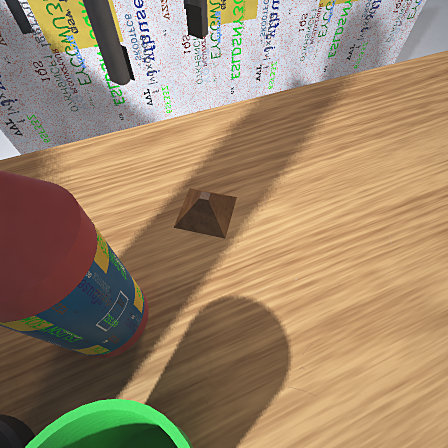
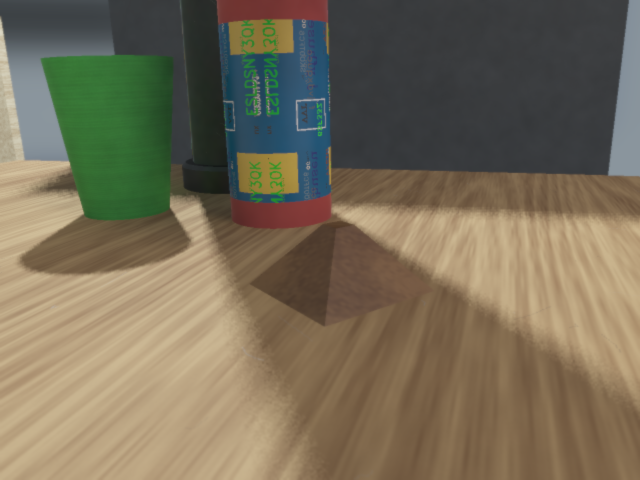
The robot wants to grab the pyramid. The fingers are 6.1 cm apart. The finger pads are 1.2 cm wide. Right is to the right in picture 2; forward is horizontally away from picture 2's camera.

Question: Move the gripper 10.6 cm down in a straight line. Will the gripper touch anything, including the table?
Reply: No
